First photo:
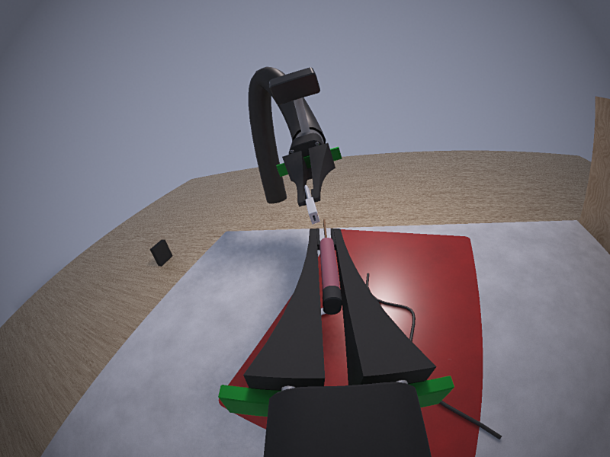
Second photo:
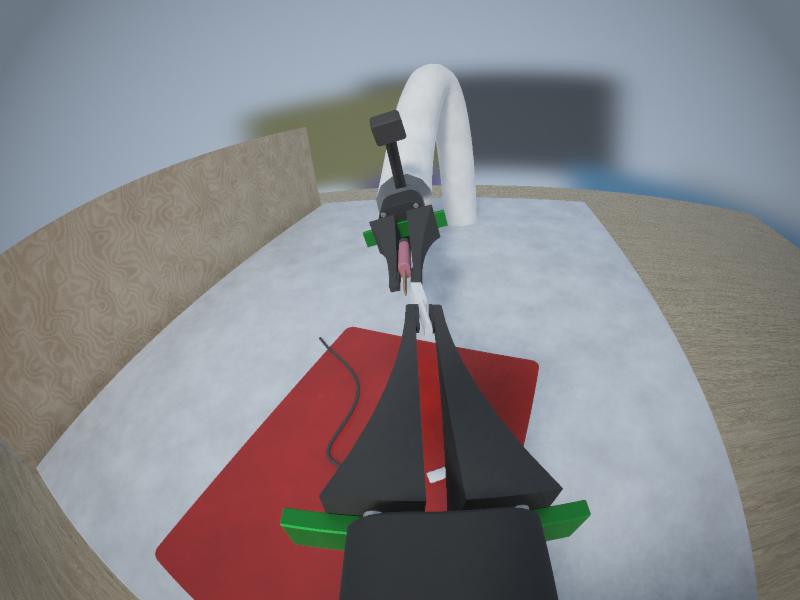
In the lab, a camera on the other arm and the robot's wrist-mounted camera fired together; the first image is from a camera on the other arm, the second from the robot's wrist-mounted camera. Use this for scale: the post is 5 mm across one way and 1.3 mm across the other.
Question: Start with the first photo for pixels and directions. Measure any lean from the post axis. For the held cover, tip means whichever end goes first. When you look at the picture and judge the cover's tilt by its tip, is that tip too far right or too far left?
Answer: The tip is too far right.
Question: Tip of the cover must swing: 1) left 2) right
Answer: 1
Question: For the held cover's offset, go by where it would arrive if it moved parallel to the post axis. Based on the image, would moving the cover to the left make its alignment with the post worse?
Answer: Yes
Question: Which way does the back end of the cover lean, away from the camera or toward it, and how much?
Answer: Toward the camera, 4 degrees.
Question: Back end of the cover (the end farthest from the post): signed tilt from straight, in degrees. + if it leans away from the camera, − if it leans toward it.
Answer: -4°
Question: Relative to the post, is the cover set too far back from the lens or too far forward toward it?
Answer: Too far forward toward the lens, 2.2 mm.
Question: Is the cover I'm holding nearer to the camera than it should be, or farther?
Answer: It's nearer than it should be.
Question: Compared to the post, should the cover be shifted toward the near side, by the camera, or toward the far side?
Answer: Toward the far side, 2.2 mm.
